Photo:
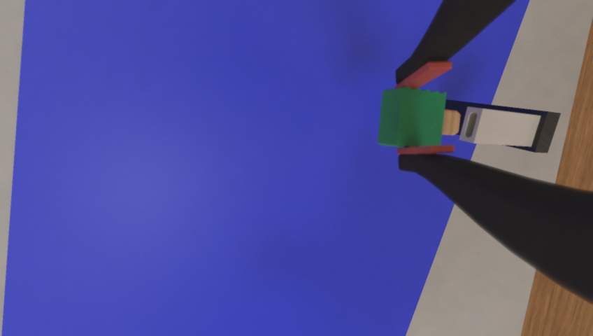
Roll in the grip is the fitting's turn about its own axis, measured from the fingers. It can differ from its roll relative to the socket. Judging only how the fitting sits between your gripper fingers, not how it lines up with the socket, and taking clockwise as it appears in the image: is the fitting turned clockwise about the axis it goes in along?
Yes
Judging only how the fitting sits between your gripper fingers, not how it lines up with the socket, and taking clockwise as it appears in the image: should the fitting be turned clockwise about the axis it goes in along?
No
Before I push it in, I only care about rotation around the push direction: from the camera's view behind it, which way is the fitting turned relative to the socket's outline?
Counterclockwise
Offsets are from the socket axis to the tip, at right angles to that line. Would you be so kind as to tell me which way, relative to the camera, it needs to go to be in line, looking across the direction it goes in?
Away from the camera
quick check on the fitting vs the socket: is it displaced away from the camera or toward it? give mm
toward the camera, 2.6 mm
